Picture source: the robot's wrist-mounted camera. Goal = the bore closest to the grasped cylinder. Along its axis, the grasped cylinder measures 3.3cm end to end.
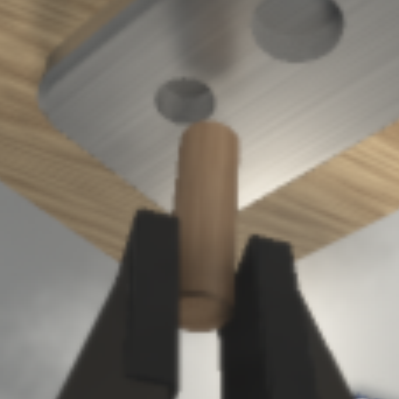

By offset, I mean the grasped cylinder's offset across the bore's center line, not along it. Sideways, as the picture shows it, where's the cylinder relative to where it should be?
Too far right

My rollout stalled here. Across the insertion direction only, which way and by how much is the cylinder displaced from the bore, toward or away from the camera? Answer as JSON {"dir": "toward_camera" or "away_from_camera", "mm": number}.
{"dir": "away_from_camera", "mm": 1.7}

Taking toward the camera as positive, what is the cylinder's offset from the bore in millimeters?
-1.7 mm

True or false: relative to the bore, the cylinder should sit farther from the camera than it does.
False
